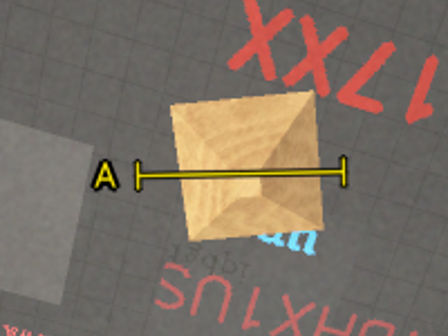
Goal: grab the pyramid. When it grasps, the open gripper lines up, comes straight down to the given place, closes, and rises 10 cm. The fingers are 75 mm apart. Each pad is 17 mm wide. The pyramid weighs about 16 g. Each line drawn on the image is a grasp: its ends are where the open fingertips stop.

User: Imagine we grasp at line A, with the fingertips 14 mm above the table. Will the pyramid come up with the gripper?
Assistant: No
